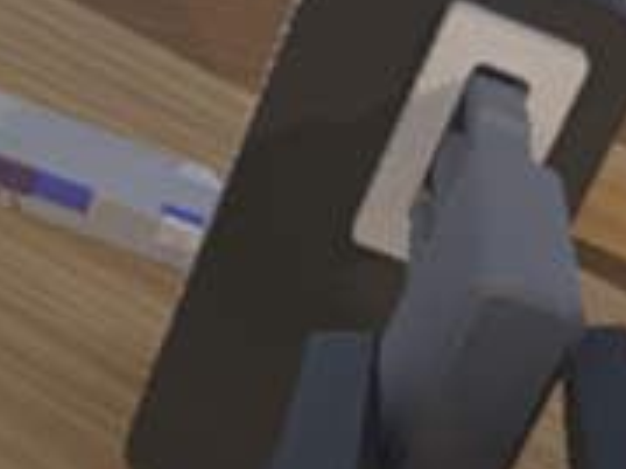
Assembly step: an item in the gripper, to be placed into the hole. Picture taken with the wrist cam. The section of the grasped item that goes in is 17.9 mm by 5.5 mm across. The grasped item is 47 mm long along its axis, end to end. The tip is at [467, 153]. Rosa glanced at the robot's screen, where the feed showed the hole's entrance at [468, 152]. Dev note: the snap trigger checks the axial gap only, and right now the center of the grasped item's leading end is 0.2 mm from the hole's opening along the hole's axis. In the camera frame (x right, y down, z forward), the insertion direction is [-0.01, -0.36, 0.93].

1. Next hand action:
It's lined up and straight, so push it straight in.

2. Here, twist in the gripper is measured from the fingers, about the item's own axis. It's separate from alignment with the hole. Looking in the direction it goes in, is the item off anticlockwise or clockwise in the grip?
clockwise

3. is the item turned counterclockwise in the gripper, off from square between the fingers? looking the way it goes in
no

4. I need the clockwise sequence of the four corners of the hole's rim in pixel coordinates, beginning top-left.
[476, 58], [535, 82], [460, 241], [403, 219]

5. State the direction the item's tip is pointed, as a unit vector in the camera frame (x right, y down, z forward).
[-0.01, -0.36, 0.93]

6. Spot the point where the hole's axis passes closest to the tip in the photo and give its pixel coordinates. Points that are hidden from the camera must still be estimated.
[468, 153]

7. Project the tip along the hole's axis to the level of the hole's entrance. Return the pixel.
[467, 153]
